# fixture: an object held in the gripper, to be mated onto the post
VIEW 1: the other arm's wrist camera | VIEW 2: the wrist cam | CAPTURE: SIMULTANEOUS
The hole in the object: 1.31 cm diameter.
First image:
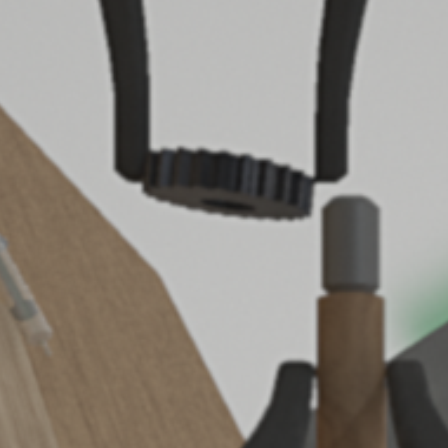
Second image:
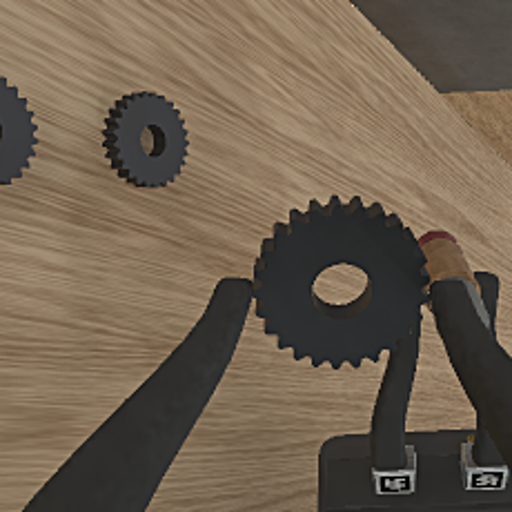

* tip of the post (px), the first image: [350, 199]
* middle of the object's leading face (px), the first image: [228, 205]
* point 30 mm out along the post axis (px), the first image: [350, 57]
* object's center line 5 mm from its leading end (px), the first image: [230, 183]
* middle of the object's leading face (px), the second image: [339, 278]
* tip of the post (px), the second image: [463, 326]
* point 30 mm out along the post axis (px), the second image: [485, 385]
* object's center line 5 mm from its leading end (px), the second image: [341, 287]
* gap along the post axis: 3 mm
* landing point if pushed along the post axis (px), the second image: [339, 274]
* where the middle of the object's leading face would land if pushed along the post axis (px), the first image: [228, 217]
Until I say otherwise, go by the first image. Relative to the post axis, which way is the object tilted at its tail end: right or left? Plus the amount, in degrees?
right, 6°
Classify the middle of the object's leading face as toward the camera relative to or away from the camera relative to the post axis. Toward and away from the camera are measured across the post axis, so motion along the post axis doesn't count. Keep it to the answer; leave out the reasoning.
away
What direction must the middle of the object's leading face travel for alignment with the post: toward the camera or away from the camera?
toward
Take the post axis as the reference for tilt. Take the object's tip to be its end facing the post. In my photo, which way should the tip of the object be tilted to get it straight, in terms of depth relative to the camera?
Toward the camera
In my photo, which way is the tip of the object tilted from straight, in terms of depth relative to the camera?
Away from the camera
